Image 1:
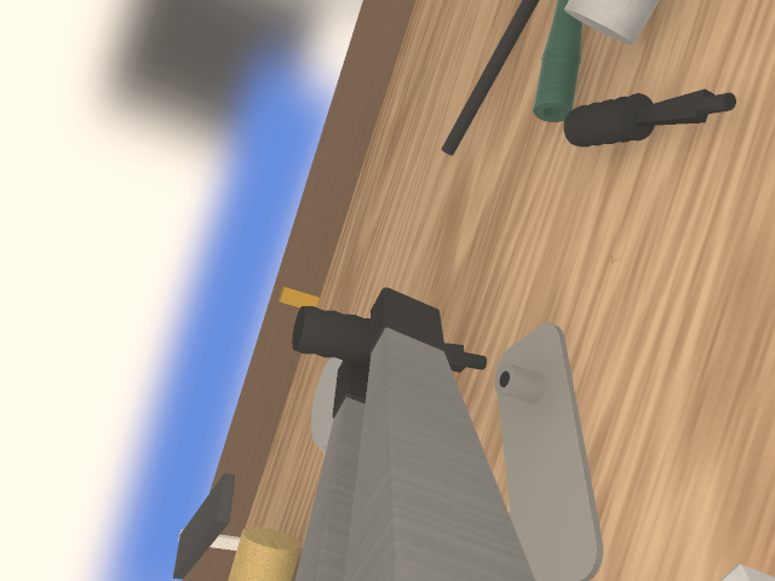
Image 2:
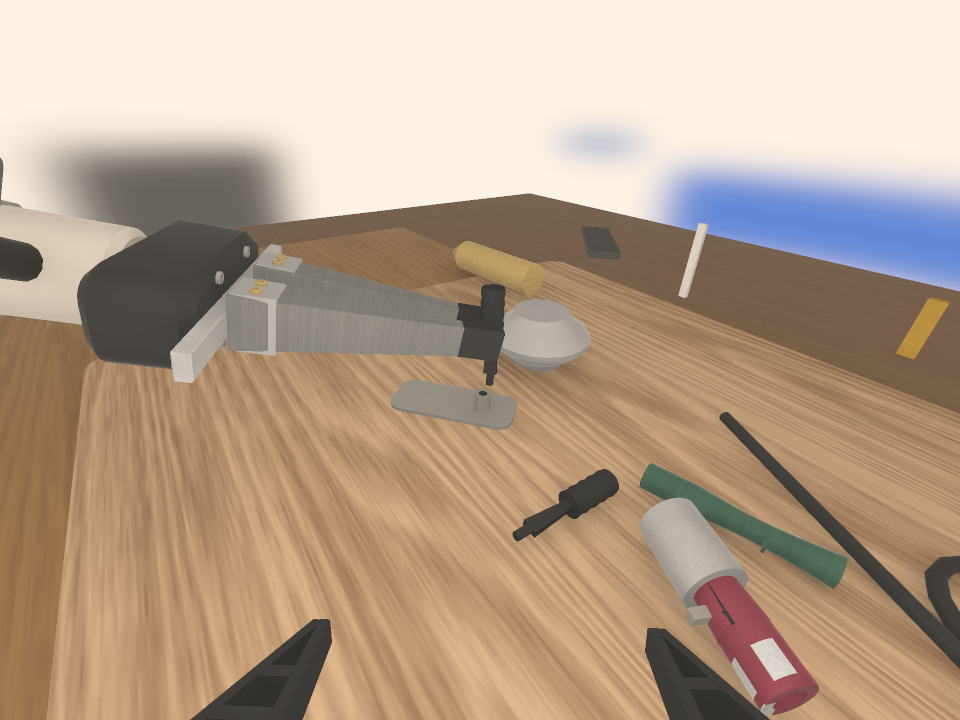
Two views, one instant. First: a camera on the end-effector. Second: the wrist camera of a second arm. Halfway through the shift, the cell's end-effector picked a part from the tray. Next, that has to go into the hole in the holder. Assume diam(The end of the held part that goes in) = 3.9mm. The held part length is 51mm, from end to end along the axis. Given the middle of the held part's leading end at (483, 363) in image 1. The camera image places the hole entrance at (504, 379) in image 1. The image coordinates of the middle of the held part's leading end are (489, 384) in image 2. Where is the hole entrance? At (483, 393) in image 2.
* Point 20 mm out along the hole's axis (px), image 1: (441, 361)
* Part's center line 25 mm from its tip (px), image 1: (398, 346)
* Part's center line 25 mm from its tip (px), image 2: (491, 339)
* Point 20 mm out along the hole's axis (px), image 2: (484, 360)
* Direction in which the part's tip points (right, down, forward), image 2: [-0.02, 0.91, 0.42]
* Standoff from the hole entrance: 6.4 mm
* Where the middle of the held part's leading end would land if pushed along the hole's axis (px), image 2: (489, 394)
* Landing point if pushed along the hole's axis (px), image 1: (502, 368)
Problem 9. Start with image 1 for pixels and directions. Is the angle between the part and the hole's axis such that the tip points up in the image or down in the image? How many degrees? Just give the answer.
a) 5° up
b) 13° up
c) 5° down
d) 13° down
a
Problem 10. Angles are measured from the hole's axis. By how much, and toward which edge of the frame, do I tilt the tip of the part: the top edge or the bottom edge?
5° toward the bottom edge
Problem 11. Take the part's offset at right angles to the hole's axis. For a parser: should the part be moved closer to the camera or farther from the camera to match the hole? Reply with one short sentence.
It should be moved closer to the camera.
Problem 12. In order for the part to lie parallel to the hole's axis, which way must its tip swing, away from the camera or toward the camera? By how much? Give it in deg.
4° away
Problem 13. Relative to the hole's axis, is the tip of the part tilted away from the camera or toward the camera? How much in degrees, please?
4° toward
